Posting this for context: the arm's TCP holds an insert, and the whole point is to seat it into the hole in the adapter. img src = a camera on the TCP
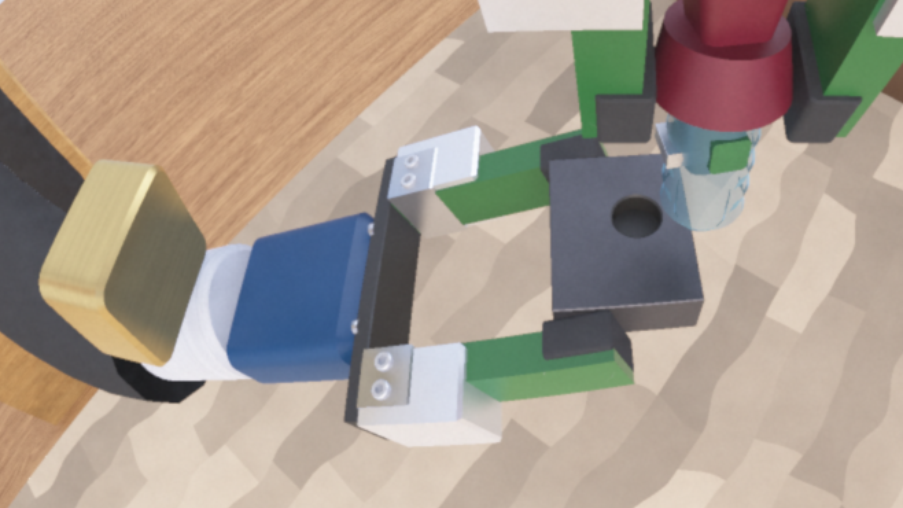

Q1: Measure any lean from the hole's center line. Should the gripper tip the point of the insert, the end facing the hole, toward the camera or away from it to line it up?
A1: Away from it

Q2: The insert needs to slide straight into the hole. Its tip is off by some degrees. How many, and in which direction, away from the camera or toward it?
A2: 5 degrees, toward the camera.

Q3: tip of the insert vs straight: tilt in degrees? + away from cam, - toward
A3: -5°

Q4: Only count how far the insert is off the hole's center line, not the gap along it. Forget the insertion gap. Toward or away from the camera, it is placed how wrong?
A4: Too much toward the camera

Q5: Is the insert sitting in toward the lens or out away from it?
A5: in

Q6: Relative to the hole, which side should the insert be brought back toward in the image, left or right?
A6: Left
